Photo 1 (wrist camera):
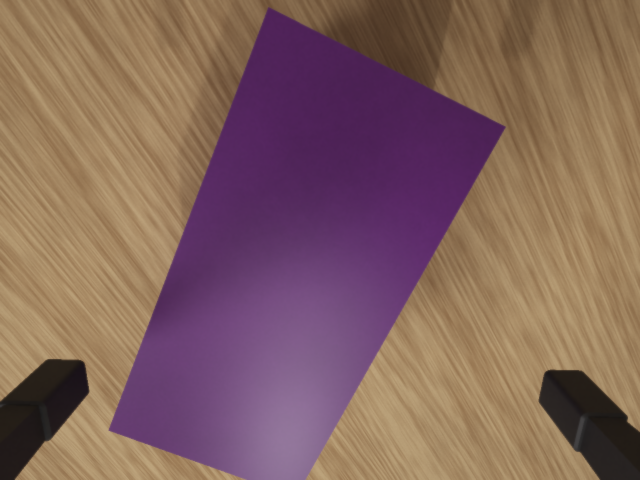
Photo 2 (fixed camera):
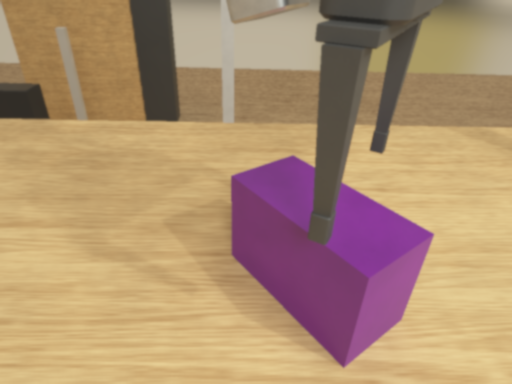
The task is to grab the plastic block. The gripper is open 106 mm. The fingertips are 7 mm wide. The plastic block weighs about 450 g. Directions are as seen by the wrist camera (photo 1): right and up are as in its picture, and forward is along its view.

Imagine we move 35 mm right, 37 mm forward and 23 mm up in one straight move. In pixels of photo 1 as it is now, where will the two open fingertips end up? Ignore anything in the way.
[260, 266] and [587, 273]

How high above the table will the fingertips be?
44 mm

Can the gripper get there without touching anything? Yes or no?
No
